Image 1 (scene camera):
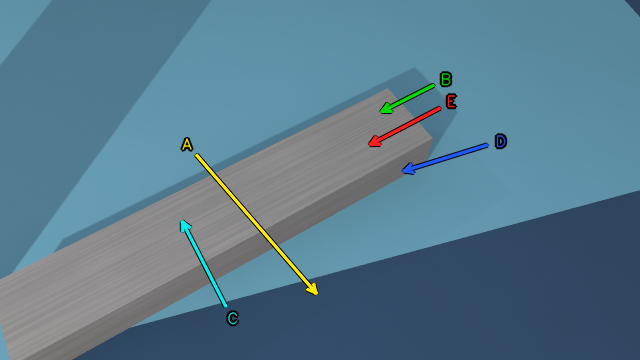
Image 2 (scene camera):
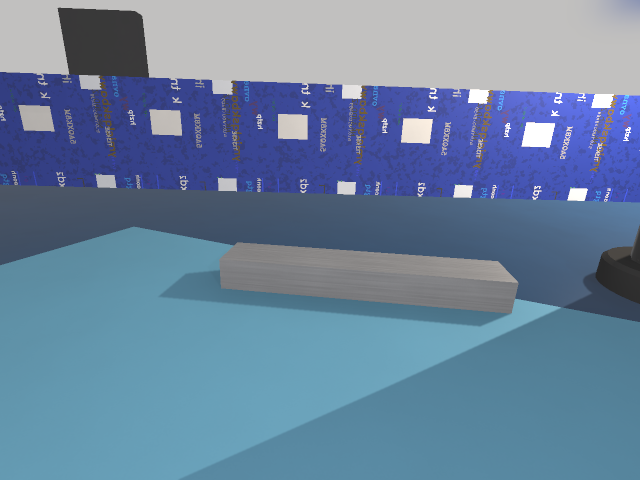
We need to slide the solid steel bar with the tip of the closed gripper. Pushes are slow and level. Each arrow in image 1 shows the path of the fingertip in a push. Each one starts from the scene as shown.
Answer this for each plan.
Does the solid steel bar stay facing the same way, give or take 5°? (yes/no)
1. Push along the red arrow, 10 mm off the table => yes
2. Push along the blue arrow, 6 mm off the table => yes
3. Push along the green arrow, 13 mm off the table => yes
